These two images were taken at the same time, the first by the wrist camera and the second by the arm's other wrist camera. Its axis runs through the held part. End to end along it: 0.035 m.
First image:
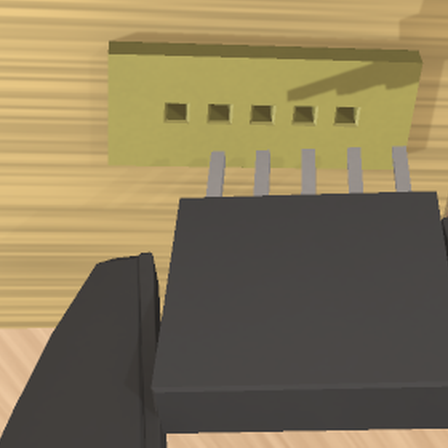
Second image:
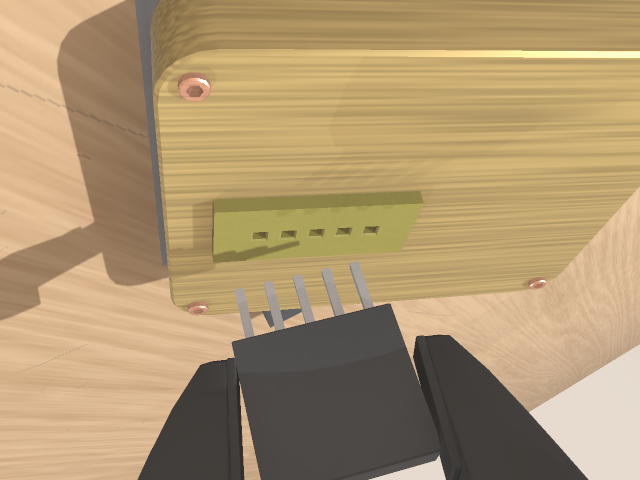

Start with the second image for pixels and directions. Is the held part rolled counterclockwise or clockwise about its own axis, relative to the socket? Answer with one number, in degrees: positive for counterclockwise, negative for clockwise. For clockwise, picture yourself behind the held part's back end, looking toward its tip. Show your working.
Across its tip, its midline runs from (234, 291) to (357, 263)
Matched to the socket, that would run from (234, 287) to (356, 267)
So it's rolled about 8° counterclockwise
Final answer: 8

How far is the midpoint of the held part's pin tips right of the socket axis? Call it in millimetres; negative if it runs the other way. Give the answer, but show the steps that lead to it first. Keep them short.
Tip at (297, 277), socket at (315, 233)
Gap along the axis ≈ 8.2 mm
Pushed straight in, it lands at (290, 237)
Its miss has a component of 25.4 px left
Scale that way ≈ 5.58 px/mm
Offset = 25.4 / 5.58 = 4.6 mm
Final answer: -4.6

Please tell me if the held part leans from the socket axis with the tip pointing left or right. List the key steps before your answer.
Tip at (297, 277)
30 mm back along its center line: (346, 447)
If it were straight, that would be at (325, 452)
The difference has a component of 21.6 px right
At about 6.72 px/mm, that's 21.6 / 6.72 = 3.2 mm
Its back end leans asin(3.2 / 30) = 6° that way, so its tip points left
Final answer: Left
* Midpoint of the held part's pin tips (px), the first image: (308, 154)
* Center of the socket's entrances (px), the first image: (262, 115)
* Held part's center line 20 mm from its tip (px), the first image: (308, 284)
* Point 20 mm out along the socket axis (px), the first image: (277, 229)
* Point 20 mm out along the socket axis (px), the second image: (334, 335)
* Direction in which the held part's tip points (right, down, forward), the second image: [-0.26, -0.82, 0.51]
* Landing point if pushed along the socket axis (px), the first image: (300, 111)
